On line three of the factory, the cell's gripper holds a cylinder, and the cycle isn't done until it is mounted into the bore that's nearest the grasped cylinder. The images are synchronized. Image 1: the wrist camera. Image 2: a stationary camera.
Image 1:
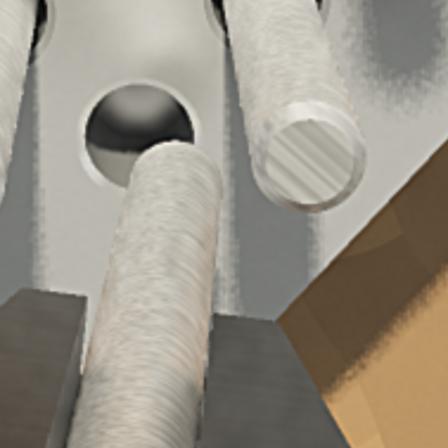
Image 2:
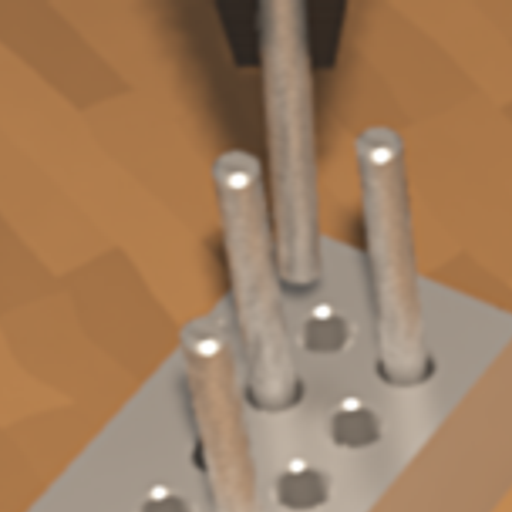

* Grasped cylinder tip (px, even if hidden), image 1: (176, 184)
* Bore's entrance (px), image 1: (139, 139)
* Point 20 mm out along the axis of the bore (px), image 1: (140, 208)
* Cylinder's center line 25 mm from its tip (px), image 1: (159, 281)
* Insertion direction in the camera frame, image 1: [-0.10, -0.39, 0.92]
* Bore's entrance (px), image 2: (325, 330)
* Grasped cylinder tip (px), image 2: (299, 272)
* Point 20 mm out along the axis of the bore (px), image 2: (313, 244)
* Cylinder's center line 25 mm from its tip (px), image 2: (292, 158)
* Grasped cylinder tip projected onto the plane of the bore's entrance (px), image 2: (309, 334)
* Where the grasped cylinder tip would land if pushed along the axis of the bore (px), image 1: (173, 135)
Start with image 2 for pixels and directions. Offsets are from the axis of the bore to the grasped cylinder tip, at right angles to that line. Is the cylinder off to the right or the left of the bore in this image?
The left
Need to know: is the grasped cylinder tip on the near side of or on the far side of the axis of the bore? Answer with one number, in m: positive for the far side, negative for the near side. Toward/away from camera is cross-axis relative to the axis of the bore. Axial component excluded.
0.000
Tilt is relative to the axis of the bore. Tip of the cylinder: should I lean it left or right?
Right.
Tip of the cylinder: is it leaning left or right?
Left.
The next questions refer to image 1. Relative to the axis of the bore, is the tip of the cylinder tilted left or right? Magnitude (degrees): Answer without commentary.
3.7° right
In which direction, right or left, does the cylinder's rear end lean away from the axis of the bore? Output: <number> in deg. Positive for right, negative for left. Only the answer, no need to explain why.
-3.7
